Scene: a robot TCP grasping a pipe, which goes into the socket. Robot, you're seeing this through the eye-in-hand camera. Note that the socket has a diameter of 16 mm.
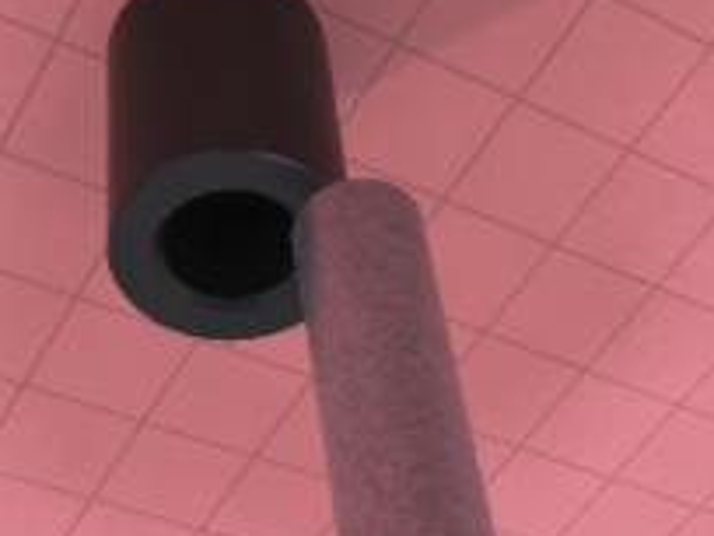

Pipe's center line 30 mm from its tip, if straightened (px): (389, 429)
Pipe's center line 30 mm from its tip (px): (395, 430)
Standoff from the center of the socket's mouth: 7.5 mm

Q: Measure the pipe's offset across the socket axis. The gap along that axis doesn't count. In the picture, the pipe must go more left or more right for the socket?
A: More left

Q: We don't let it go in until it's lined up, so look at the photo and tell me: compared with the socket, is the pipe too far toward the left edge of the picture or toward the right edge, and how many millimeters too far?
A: Toward the right edge, 13.9 mm
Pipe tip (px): (358, 230)

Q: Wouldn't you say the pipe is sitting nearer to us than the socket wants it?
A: Yes

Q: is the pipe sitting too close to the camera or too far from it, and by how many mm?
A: too close to the camera, 7.4 mm

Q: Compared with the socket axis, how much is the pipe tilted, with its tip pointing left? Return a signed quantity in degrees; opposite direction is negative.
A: 1
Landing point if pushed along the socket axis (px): (351, 188)
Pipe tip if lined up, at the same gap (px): (236, 295)
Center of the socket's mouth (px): (233, 252)
